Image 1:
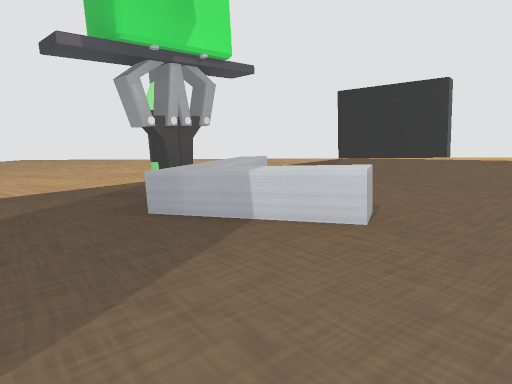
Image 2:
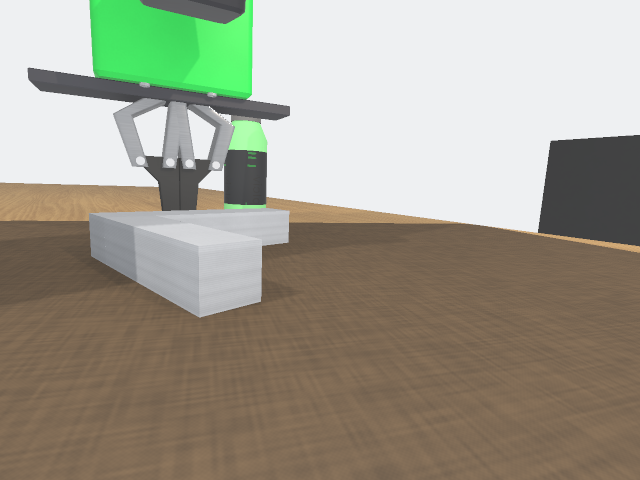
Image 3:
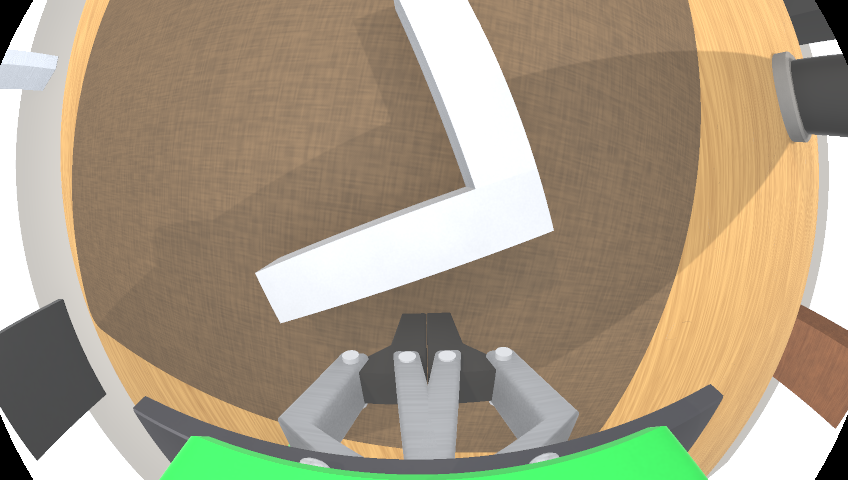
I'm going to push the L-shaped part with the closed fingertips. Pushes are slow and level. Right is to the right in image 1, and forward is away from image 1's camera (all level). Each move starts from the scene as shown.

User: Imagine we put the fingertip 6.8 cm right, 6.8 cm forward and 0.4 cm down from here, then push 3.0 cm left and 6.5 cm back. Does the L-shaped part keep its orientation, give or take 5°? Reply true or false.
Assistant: false

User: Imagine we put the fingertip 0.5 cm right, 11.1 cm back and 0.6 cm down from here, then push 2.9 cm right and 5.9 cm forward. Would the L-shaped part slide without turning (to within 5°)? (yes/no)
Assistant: yes

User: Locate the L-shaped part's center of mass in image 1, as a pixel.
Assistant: [238, 183]

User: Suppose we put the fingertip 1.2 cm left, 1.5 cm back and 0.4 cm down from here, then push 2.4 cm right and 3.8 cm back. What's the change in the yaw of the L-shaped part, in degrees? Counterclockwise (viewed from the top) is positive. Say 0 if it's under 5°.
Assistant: 14

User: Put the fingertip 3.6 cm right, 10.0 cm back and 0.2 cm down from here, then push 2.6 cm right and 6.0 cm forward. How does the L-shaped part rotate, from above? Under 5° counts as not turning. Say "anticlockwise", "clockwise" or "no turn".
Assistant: anticlockwise
